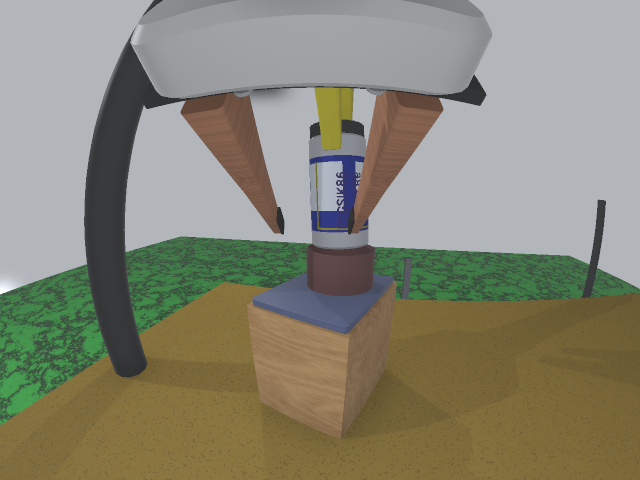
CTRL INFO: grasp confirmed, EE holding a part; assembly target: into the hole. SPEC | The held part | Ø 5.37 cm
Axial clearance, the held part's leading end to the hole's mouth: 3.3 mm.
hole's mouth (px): [340, 247]
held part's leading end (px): [340, 244]
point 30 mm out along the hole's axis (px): [341, 216]
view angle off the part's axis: 80°
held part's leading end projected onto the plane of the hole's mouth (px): [340, 247]

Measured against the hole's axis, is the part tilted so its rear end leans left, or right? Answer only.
left

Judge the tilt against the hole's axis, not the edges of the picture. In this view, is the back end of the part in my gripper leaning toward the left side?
Yes

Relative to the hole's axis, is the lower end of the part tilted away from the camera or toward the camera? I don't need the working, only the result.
toward

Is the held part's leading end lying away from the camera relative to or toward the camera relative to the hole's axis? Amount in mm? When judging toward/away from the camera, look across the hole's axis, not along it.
Unclear from this view: probably between 3.0 mm toward and 15.0 mm away. A closer look or another angle would help.
